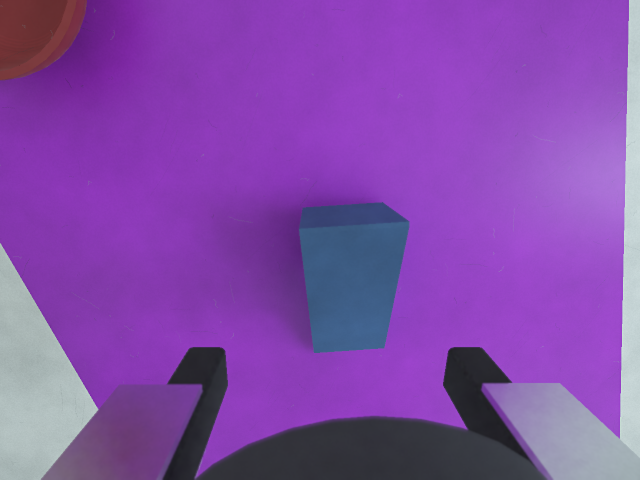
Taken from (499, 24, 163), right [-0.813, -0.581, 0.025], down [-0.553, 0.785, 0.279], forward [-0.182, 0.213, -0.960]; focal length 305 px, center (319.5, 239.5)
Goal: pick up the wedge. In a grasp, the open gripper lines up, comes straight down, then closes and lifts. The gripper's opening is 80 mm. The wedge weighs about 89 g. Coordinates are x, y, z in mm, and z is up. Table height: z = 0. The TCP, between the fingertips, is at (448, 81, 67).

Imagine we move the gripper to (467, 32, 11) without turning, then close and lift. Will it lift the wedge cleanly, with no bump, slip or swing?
Yes.

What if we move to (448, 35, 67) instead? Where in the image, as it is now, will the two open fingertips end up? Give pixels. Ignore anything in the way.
(299, 269) and (532, 271)

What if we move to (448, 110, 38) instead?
(212, 367) and (377, 367)

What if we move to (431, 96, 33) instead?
(259, 357) and (419, 357)

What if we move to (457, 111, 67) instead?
(167, 410) and (375, 409)

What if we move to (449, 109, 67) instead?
(187, 415) and (393, 413)

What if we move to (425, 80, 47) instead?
(285, 358) and (463, 358)
